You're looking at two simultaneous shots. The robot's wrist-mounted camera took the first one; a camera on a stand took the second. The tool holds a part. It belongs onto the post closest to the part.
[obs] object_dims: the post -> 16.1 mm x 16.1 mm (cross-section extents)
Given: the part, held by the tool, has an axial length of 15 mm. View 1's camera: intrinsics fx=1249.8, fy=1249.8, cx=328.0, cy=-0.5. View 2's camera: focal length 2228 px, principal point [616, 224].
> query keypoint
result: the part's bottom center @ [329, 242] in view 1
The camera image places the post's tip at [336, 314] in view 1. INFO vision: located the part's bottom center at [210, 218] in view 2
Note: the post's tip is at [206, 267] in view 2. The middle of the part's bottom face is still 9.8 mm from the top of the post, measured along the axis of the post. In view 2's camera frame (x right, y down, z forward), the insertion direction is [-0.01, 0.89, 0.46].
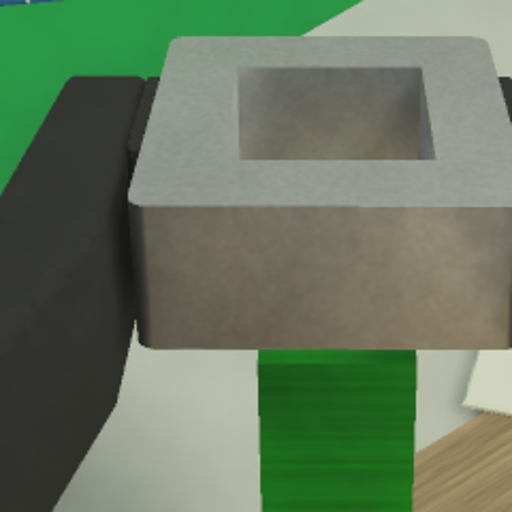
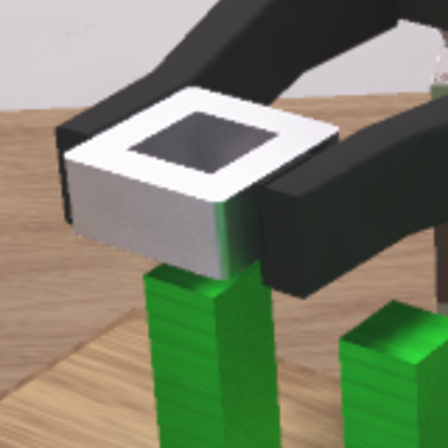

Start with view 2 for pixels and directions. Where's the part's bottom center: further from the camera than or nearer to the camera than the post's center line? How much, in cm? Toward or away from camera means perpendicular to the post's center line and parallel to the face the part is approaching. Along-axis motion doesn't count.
0.02 cm further
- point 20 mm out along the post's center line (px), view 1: [337, 150]
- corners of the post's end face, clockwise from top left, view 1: [264, 270], [408, 270], [417, 364], [257, 364]
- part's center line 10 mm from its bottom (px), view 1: [329, 157]
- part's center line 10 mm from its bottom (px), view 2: [206, 168]
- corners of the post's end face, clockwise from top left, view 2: [142, 274], [200, 239], [269, 260], [213, 297]
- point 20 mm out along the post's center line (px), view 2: [198, 168]
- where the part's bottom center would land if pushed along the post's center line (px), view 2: [214, 266]
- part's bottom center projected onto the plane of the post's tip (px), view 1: [329, 320]
